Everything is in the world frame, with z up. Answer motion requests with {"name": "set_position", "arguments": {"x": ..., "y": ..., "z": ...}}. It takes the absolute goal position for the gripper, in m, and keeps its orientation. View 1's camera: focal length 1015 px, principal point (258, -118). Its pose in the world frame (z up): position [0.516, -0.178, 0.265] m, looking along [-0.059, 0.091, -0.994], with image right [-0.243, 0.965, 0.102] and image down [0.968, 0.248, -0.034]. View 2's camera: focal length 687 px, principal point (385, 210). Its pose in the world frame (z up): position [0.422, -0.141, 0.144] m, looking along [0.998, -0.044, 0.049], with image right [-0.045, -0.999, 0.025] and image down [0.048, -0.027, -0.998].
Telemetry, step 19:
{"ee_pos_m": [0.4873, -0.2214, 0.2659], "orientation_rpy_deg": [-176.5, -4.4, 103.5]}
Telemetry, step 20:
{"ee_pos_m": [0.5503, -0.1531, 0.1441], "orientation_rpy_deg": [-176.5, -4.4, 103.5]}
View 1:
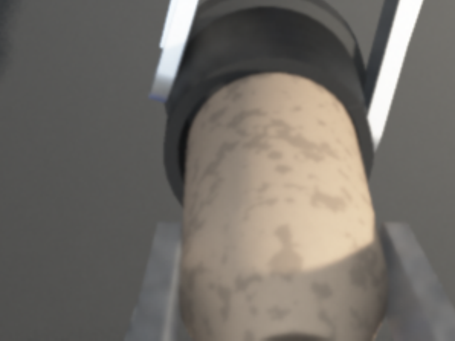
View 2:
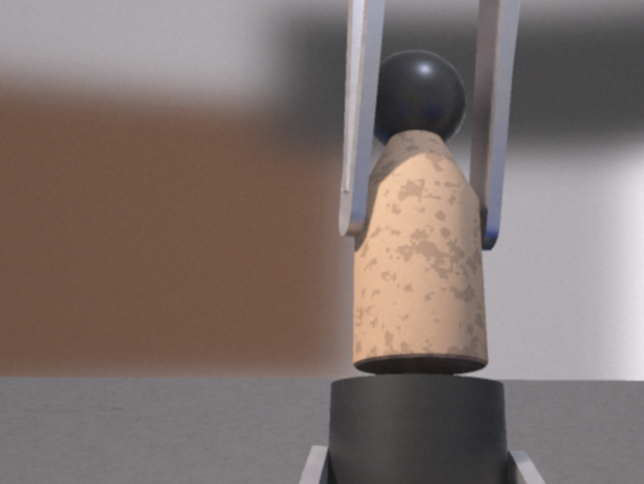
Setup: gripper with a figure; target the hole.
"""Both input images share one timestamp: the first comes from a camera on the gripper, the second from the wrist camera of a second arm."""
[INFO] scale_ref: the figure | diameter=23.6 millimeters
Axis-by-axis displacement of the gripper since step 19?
[0.0630, 0.0683, -0.1218]
